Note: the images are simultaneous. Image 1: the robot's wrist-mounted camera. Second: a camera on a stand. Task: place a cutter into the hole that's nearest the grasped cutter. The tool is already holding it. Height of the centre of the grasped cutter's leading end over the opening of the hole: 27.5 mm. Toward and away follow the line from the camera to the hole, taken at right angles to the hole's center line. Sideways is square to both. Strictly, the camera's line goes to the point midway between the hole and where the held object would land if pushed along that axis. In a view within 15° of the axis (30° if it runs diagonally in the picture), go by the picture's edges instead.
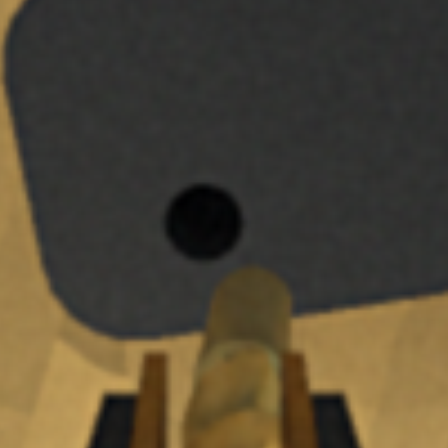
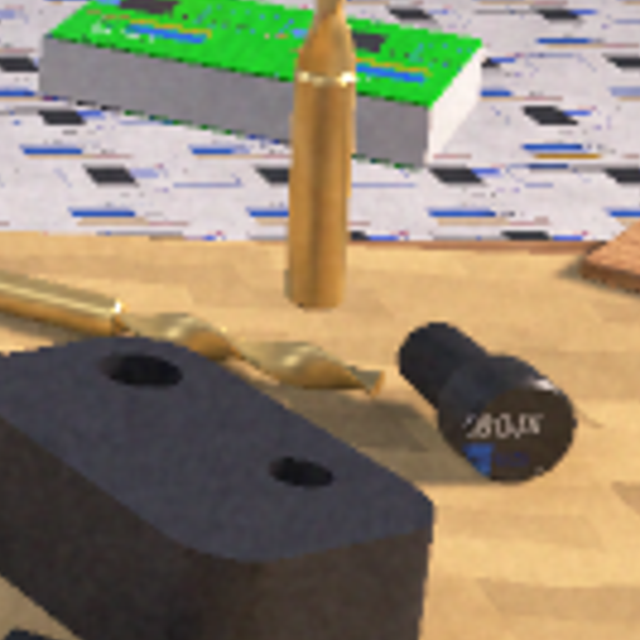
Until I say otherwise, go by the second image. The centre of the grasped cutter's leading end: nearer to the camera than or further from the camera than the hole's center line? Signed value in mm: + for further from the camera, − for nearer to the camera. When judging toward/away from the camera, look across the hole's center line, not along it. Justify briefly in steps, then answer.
The second image: leading end at [314, 300], hole at [299, 472]
The first image: leading end at [252, 305], hole at [203, 222]
Let g be the gap along the axis, d the offset away from the second image's camera, and s the offset to the right in the second image
s ≈ -0.7 mm
In the second image it looks 27.6 mm out along the axis: 0.9 g + 0.43 d = 27.6
In the first image it looks 5.9 mm across the axis (right is positive): 0.86 d - 0.51 s = 5.9
Solving: g = 27.6 mm, d = 6.4 mm
So: 6.4
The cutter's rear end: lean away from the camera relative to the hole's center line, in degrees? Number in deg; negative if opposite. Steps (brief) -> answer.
If it were straight, the cutter would be seen about 68° from end-on
It's seen about 63° from end-on
Its rear end leans 68 - 63 = 5° nearer to the camera, so its leading end points further from the camera
So: -5
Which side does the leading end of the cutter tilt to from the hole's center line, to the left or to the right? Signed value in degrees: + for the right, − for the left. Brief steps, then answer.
Leading end at [314, 300]
30 mm back along its center line: [322, 131]
If it were straight, that would be at [333, 126]
The difference has a component of 10.1 px to the left
At about 6.87 px/mm, that's 10.1 / 6.87 = 1.5 mm
Its rear end leans asin(1.5 / 30) = 3° that way, so its leading end points to the right
So: 3
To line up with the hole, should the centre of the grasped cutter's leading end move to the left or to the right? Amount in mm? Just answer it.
Right, 0.7 mm
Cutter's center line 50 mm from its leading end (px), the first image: [237, 416]
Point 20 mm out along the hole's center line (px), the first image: [201, 262]
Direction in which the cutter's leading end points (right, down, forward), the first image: [0.04, -0.30, 0.95]
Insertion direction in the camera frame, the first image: [0.00, -0.38, 0.93]
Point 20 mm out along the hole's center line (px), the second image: [312, 359]
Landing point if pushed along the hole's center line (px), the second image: [297, 454]
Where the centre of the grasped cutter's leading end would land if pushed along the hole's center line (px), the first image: [248, 246]
